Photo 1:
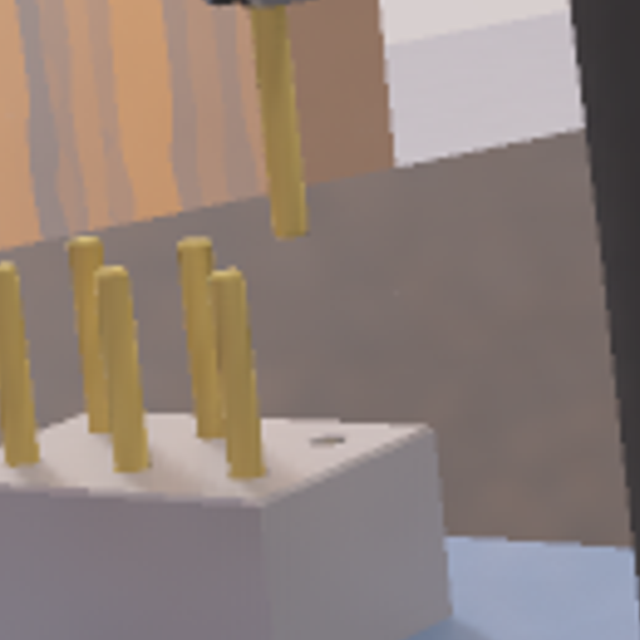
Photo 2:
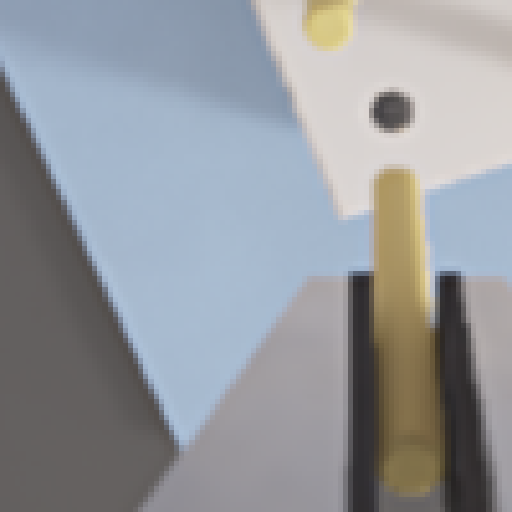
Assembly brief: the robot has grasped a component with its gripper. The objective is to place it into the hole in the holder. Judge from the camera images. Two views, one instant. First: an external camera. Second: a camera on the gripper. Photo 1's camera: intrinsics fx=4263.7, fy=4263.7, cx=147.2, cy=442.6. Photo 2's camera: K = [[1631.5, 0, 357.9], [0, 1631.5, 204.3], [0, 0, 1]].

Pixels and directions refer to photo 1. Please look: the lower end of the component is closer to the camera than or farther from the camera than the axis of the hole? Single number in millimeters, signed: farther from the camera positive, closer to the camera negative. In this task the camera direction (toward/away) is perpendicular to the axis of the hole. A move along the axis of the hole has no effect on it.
-2

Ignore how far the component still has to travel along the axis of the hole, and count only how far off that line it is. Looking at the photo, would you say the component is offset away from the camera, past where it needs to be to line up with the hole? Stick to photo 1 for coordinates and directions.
No
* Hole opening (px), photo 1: [328, 440]
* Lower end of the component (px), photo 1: [291, 235]
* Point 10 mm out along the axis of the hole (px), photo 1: [321, 373]
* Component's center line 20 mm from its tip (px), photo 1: [277, 97]
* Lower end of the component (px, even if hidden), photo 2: [395, 186]
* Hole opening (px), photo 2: [391, 112]
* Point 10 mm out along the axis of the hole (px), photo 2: [392, 141]
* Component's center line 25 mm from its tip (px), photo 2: [401, 292]
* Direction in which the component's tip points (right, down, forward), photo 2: [0.00, -0.38, 0.92]
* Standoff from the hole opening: 31 mm
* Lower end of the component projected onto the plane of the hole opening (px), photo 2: [390, 90]
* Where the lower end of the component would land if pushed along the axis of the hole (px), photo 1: [313, 444]
